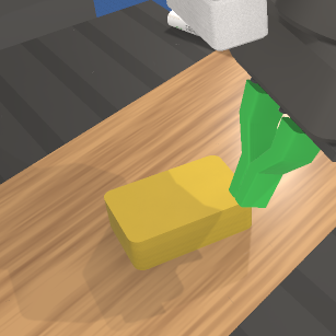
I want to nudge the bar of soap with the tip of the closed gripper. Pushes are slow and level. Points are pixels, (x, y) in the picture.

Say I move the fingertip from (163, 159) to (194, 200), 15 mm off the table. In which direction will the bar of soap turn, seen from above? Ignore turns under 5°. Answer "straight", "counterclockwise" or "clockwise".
clockwise
